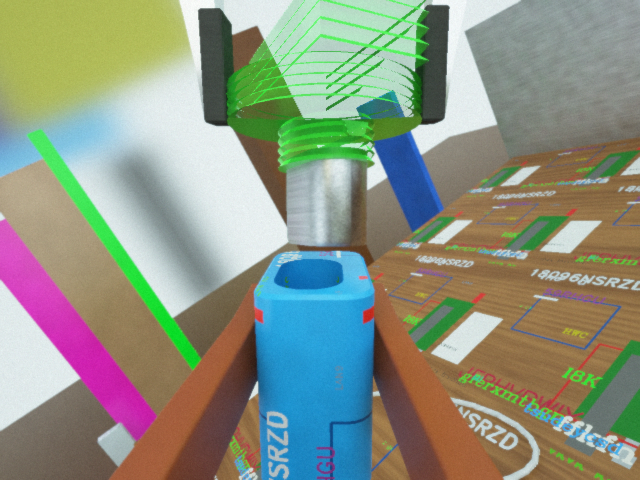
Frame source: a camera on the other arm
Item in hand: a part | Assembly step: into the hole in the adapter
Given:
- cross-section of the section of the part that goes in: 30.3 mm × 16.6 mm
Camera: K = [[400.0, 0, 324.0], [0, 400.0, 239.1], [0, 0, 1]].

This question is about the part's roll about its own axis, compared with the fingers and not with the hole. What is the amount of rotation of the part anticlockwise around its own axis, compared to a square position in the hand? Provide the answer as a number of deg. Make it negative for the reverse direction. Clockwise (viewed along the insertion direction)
26

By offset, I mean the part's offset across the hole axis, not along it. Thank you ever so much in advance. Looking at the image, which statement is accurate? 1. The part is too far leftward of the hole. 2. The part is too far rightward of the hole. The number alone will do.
2

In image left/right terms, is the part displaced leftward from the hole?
No

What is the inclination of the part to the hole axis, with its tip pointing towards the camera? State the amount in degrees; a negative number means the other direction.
8

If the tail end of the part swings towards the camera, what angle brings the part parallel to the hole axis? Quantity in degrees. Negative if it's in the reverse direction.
8

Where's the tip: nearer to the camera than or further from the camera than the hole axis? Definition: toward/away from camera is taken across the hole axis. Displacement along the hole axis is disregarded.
Further

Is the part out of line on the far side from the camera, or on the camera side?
On the far side from the camera, 4 mm.

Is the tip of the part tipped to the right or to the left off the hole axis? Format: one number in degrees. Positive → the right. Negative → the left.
0

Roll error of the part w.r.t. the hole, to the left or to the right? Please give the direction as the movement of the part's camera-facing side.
Right

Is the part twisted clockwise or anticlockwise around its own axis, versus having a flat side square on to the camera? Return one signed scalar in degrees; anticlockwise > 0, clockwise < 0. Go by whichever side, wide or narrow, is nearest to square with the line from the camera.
26

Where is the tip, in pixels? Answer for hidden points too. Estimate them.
(325, 243)

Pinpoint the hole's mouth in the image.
(310, 272)

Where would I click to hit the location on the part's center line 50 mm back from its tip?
(323, 63)

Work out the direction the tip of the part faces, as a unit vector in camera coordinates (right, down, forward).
[0.01, 1.00, 0.04]

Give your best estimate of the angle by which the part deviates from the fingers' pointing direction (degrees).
8 deg

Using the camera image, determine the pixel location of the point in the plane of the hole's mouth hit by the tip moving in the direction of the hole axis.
(325, 267)

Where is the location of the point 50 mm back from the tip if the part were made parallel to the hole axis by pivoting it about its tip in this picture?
(323, 54)
